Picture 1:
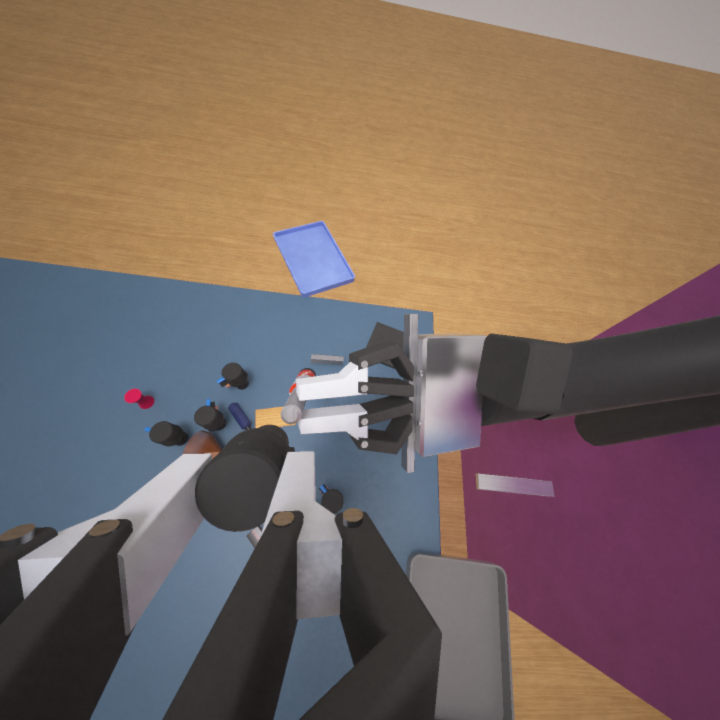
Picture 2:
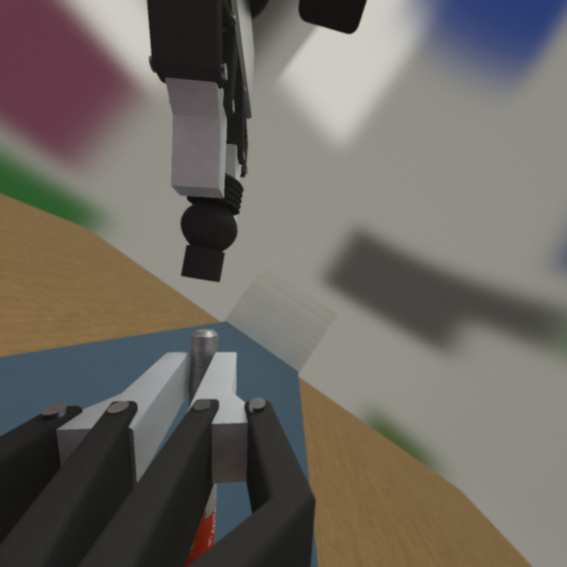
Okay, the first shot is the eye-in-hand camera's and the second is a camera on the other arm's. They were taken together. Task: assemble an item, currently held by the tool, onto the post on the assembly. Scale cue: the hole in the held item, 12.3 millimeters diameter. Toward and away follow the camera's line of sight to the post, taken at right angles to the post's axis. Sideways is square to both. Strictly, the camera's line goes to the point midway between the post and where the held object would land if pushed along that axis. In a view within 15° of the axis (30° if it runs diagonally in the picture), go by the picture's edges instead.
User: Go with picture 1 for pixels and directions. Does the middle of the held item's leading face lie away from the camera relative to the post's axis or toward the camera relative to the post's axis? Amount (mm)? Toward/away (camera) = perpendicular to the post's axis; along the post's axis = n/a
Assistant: Away, 7 mm
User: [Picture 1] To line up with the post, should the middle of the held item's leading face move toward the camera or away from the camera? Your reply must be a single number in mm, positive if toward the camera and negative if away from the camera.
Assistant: 7
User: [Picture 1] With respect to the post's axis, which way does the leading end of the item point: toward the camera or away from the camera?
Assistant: Away
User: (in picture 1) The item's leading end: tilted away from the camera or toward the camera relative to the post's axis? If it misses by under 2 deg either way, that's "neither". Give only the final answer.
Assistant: Away
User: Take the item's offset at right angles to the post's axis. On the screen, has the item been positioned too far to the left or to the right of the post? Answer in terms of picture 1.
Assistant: It has been positioned too far to the left.
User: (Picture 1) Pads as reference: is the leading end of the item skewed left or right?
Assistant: Left
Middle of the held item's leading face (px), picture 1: (268, 443)
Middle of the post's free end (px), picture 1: (290, 415)
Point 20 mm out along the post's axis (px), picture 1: (284, 429)
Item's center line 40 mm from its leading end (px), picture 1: (247, 479)
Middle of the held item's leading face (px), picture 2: (200, 279)
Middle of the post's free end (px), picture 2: (205, 330)
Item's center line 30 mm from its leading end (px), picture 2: (211, 219)
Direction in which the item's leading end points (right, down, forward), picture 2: [-0.17, 0.99, -0.03]
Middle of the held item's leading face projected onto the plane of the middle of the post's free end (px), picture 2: (198, 328)
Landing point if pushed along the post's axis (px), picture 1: (278, 424)
